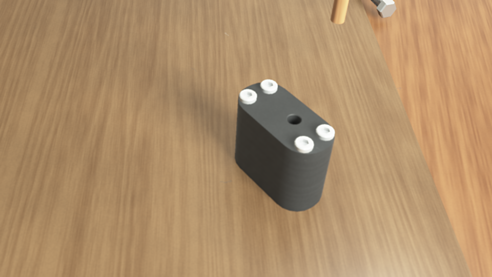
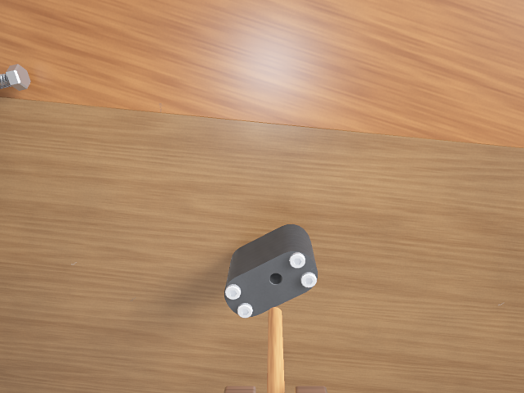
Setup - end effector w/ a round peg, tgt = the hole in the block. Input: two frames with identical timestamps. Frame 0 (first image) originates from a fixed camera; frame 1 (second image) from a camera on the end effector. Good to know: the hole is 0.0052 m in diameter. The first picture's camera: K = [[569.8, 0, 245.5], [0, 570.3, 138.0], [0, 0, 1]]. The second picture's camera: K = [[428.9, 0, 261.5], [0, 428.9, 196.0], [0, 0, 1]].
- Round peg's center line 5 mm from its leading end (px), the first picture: (340, 6)
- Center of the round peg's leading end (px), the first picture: (337, 20)
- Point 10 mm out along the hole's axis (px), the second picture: (276, 290)
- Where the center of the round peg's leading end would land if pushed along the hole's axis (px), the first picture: (318, 116)
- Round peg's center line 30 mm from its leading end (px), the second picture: (275, 375)
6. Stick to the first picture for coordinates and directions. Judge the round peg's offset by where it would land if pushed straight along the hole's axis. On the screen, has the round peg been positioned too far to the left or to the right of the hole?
It has been positioned too far to the right.
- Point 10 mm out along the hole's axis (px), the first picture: (297, 98)
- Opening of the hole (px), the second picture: (275, 279)
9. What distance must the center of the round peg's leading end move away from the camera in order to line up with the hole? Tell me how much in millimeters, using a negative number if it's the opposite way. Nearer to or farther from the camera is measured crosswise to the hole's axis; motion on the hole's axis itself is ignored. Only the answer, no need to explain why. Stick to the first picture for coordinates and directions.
-4
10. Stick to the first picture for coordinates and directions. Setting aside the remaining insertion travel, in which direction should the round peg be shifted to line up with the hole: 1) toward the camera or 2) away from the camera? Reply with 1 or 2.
1
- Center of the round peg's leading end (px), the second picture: (274, 313)
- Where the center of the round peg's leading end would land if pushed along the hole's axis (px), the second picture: (274, 258)
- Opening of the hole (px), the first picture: (294, 119)
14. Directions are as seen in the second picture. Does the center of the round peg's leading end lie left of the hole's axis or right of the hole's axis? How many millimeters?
Left, 1 mm
